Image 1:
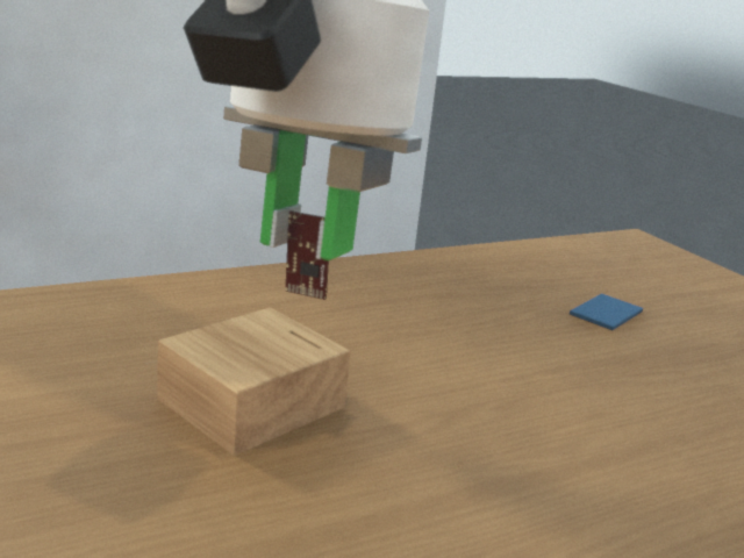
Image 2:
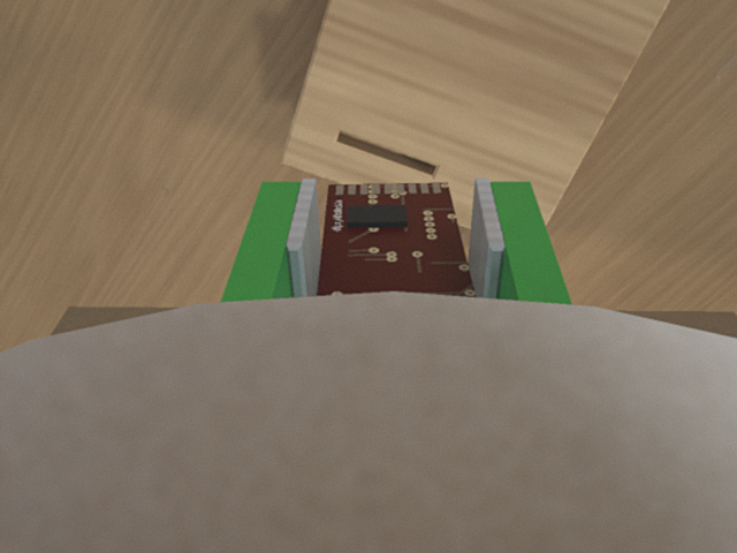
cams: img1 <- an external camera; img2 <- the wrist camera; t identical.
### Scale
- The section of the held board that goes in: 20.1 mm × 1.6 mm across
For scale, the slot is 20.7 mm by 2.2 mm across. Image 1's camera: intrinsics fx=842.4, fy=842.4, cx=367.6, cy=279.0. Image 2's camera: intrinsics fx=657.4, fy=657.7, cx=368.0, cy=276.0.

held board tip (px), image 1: (305, 295)
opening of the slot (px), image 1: (306, 339)
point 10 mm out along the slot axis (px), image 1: (307, 319)
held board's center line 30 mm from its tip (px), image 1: (309, 230)
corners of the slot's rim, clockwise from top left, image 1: (289, 331), (293, 330), (323, 347), (319, 348)
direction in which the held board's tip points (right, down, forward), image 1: [-0.07, 0.95, 0.31]
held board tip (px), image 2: (388, 187)
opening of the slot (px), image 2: (386, 154)
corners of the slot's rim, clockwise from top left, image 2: (339, 132), (436, 167), (432, 176), (336, 142)
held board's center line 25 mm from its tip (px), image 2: (393, 266)
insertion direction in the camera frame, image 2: [0.05, -0.50, 0.86]
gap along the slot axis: 23 mm
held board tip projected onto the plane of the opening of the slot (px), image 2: (390, 143)
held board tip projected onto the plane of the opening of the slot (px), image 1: (302, 340)

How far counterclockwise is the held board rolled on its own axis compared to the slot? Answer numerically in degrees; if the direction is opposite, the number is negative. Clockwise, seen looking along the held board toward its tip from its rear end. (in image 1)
20

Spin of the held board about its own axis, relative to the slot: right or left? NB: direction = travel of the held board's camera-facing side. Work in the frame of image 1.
right

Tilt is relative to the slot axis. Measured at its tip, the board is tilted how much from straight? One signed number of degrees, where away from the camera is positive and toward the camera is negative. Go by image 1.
-4°

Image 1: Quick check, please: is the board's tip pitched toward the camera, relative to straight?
Yes

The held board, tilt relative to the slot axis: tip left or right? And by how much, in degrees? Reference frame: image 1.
right, 1°

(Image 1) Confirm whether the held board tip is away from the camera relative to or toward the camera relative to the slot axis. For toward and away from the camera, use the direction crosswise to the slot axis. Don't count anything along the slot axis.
toward

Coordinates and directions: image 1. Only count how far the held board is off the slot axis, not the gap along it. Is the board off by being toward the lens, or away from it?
Toward the lens, 2 mm.
